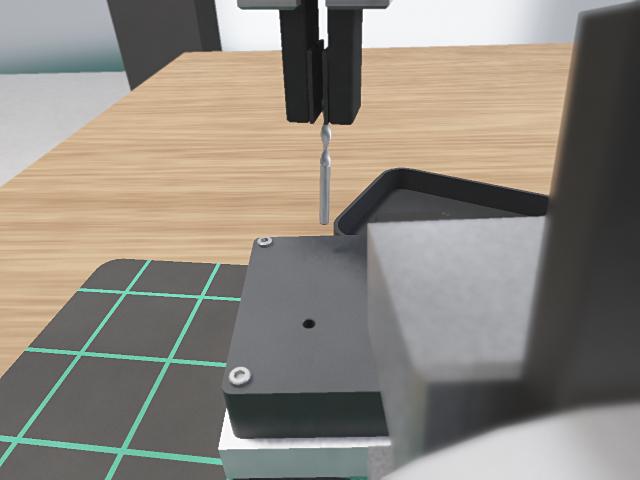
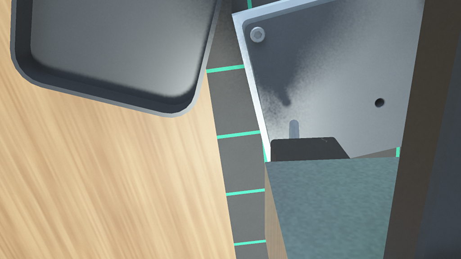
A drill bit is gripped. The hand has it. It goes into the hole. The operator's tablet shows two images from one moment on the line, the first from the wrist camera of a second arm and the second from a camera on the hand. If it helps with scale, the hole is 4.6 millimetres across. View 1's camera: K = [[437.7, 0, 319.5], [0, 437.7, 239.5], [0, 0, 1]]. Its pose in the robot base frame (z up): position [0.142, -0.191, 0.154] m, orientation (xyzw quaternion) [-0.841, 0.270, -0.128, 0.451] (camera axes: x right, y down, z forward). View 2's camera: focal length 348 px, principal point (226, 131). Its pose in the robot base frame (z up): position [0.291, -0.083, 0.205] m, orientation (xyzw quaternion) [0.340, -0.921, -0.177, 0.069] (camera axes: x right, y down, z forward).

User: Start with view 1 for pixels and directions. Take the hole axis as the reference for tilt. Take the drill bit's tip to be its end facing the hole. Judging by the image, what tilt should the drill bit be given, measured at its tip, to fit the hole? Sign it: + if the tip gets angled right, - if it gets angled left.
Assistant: 2.8°
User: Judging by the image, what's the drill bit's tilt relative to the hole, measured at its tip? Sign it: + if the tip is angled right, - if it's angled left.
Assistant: -2.8°
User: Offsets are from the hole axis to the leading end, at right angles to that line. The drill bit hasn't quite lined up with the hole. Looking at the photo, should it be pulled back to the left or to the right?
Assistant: It should be pulled back to the left.
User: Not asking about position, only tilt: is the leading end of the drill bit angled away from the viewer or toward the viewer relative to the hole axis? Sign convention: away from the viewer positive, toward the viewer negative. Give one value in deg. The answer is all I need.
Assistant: -9.9
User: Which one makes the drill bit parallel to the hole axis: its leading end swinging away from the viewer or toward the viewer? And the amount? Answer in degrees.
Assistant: Away, 9.9 degrees
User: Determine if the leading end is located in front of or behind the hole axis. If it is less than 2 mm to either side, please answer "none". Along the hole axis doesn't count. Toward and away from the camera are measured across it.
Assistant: Behind
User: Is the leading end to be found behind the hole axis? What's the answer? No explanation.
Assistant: Yes
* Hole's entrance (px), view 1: (308, 323)
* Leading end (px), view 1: (324, 223)
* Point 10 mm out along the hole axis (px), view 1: (307, 302)
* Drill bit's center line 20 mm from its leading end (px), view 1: (324, 177)
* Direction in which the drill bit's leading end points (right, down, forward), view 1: [-0.02, 0.91, 0.41]
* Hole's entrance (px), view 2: (379, 102)
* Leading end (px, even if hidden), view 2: (293, 123)
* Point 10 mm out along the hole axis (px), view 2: (388, 109)
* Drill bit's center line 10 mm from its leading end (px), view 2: (294, 131)
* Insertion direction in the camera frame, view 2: [-0.01, -0.37, 0.93]
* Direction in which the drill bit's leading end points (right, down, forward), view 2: [0.17, -0.37, 0.91]
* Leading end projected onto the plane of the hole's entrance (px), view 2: (288, 113)
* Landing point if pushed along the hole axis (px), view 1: (324, 250)
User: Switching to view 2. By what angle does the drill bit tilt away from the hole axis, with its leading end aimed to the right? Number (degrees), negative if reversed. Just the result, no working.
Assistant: 10.3
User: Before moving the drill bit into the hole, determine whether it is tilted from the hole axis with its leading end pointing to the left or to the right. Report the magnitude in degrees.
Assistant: Right, 10.3 degrees
